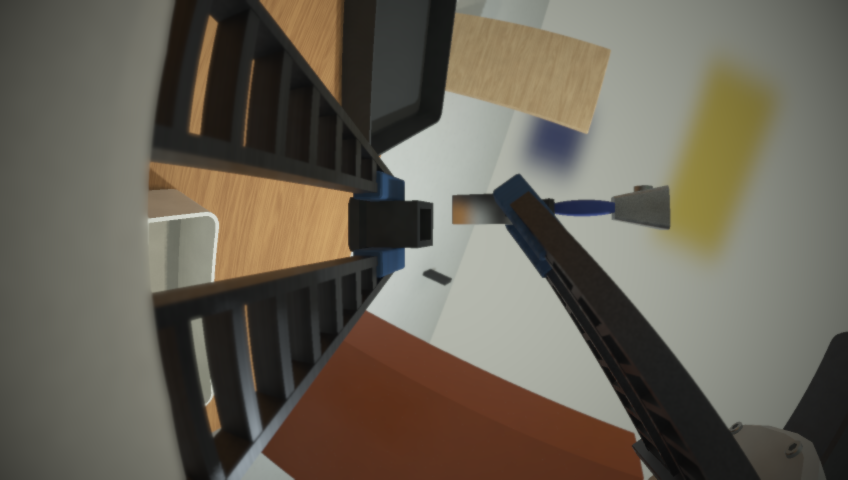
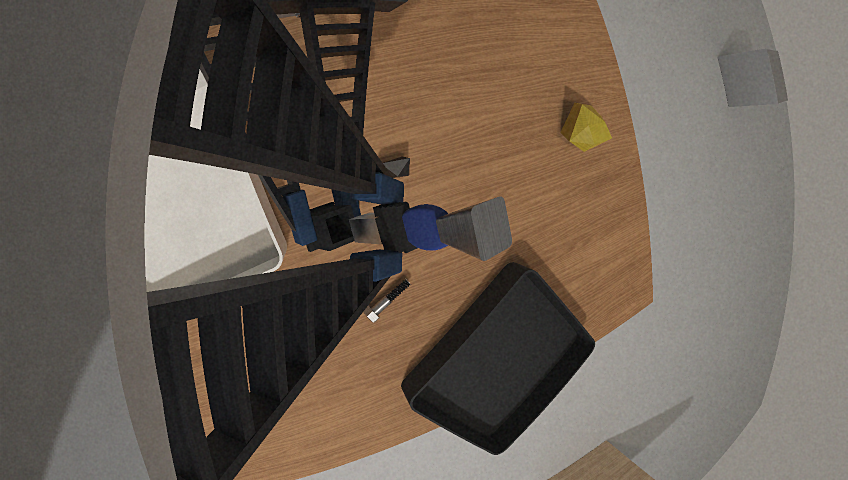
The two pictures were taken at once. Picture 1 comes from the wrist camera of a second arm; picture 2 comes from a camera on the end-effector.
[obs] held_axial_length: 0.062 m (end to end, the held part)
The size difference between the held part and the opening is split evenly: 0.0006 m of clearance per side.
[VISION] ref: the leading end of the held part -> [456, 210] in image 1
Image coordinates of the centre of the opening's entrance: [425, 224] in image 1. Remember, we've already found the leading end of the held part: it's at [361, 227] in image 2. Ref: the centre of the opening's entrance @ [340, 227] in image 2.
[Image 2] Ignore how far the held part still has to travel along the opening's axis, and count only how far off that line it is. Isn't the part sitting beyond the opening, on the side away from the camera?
Yes

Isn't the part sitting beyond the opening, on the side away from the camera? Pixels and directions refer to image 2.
Yes

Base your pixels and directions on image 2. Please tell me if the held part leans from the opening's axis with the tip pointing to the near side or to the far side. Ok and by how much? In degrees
0°

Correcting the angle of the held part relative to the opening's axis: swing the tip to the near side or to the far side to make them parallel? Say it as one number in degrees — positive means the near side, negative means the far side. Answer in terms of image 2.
0

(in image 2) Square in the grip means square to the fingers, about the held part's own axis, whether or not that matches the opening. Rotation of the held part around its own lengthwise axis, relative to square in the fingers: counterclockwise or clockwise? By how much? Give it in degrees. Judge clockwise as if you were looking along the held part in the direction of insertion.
19° counterclockwise

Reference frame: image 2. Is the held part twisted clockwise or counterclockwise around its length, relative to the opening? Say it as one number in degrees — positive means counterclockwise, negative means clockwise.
-1

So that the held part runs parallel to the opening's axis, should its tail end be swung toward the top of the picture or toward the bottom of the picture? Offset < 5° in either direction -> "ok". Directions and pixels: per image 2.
ok
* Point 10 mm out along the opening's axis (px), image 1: [457, 224]
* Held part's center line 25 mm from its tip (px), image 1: [538, 208]
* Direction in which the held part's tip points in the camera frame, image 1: [-0.93, 0.00, 0.37]
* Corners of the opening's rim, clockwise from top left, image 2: [325, 219], [347, 211], [354, 235], [332, 244]
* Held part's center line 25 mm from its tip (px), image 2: [399, 227]
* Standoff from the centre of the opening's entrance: 9.3 mm
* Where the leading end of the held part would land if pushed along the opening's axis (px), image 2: [350, 226]
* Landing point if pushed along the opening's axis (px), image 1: [427, 210]

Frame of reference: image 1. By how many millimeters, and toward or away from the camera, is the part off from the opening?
1.1 mm away from the camera.

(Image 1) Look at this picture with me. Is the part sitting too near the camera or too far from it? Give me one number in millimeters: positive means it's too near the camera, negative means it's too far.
-1.1 mm
